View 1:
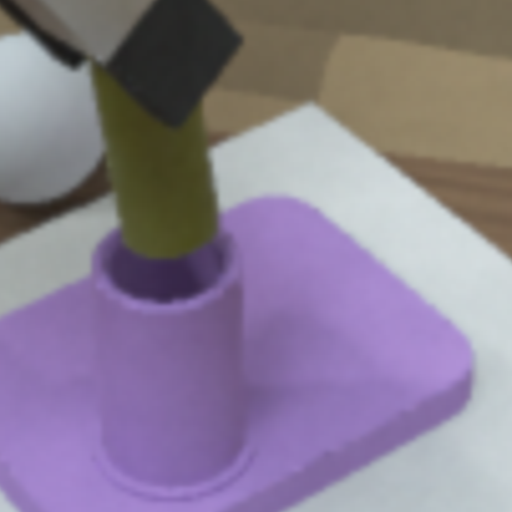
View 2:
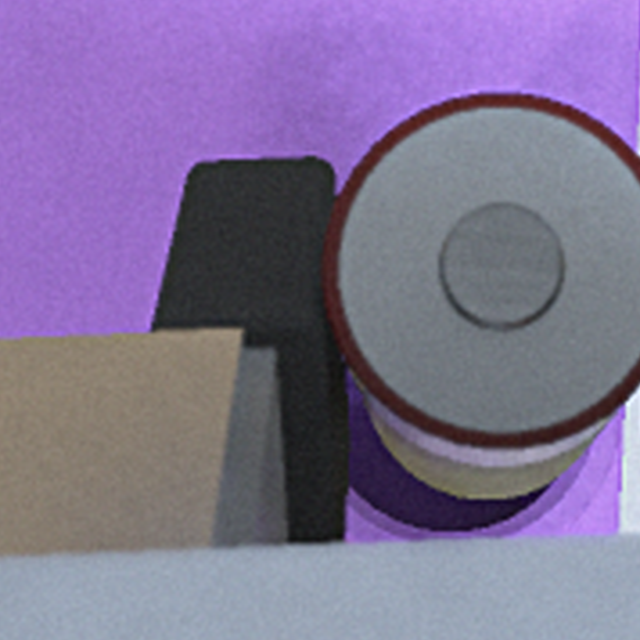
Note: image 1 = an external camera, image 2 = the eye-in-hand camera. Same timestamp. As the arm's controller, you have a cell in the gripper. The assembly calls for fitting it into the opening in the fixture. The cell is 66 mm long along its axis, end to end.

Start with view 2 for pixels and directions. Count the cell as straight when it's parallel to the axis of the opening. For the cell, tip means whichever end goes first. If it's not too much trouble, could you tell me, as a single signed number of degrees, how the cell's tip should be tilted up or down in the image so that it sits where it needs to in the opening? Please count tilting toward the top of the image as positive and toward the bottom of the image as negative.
-4°

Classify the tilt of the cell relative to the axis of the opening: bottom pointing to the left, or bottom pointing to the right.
Right

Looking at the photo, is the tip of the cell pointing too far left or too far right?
It's pointing too far right.

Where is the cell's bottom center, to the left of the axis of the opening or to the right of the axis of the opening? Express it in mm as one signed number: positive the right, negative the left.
2.0

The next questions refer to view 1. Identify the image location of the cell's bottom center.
(171, 226)

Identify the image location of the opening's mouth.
(165, 259)

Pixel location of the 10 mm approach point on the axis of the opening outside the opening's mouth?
(163, 215)

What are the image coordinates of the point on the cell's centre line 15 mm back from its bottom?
(159, 159)

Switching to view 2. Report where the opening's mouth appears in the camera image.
(450, 395)

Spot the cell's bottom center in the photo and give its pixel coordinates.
(486, 376)

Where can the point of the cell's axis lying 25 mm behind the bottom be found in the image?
(490, 344)

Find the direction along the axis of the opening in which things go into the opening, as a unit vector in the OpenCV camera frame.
[-0.05, 0.24, 0.97]

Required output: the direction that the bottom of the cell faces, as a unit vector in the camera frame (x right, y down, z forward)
[0.03, 0.16, 0.99]

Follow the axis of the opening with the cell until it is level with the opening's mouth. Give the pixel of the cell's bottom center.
(476, 394)

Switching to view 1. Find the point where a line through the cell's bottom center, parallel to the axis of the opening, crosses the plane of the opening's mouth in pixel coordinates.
(173, 265)
